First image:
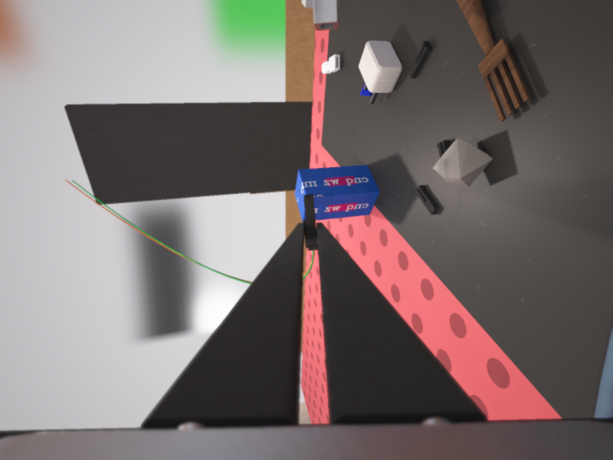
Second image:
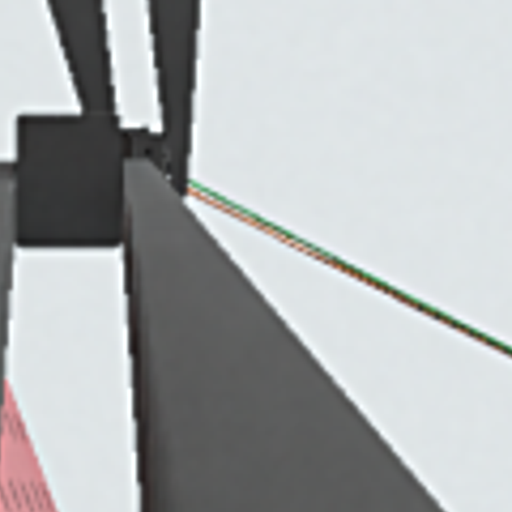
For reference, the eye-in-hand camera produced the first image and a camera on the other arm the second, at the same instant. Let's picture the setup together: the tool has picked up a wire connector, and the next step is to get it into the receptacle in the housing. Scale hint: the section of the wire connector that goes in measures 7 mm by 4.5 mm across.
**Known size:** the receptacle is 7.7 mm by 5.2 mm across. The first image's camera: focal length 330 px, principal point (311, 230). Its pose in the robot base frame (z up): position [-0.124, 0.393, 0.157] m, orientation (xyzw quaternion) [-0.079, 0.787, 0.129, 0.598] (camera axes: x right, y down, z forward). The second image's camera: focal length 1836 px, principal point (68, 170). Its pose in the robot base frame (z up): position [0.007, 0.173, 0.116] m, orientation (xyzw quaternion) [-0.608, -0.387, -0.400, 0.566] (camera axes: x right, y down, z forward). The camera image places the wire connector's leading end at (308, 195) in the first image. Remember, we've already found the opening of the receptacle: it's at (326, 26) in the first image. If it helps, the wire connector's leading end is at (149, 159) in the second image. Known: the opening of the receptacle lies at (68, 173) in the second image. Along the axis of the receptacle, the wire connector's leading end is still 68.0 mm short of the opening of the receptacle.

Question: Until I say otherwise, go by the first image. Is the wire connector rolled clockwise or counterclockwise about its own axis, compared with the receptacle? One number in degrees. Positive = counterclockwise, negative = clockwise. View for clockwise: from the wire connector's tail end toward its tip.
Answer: -6.4
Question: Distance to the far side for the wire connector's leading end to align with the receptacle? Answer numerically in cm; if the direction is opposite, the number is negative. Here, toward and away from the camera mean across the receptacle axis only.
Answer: -0.1
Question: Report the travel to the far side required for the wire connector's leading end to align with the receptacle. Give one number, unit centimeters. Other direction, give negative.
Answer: -0.1
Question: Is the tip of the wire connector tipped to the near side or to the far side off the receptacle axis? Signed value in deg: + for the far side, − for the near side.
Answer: 0.1
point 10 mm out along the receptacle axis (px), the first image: (327, 54)
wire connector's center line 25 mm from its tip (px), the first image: (313, 245)
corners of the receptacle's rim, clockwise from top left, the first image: (319, 24), (332, 23), (333, 28), (321, 29)
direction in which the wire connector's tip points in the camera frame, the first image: [-0.09, -0.94, -0.32]
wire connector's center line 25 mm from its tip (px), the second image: (135, 156)
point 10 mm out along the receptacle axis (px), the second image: (68, 170)
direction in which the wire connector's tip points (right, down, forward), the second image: [0.04, 0.03, -1.00]
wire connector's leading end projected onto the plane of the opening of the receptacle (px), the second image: (179, 174)
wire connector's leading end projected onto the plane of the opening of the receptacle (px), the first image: (299, 28)
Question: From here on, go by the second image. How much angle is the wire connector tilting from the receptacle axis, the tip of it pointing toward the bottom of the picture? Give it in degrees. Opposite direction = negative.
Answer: 0.0
